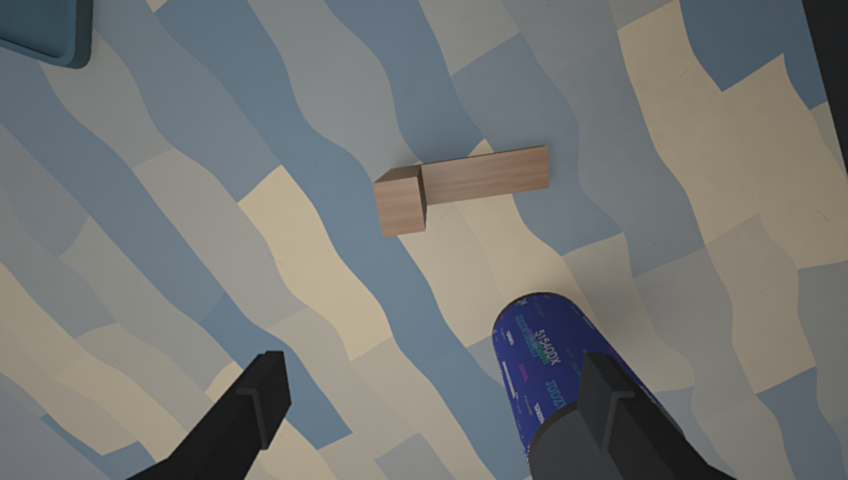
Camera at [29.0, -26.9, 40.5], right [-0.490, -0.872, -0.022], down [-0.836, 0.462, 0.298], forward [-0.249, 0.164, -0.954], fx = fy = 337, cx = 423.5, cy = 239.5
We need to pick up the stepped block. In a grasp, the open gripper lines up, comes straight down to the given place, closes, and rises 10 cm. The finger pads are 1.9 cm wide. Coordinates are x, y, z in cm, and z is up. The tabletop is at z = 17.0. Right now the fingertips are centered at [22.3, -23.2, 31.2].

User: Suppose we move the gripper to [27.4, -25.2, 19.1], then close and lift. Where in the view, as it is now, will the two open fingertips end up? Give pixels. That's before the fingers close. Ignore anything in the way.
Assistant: [344, 173] and [498, 171]

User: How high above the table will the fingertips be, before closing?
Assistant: 2.1 cm

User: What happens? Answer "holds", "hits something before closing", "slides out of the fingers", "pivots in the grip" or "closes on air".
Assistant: holds
